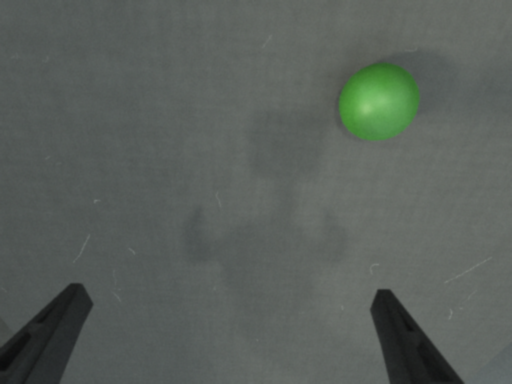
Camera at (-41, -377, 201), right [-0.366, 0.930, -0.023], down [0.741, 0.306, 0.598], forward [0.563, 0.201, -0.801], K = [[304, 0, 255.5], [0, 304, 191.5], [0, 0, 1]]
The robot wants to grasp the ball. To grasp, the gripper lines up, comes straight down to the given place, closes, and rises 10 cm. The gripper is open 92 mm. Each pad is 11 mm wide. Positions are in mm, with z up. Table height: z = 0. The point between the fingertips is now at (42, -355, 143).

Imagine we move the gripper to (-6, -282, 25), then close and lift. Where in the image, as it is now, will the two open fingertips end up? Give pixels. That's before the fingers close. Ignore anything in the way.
(311, 107) and (468, 108)

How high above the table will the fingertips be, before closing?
25 mm

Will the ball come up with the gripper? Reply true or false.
true
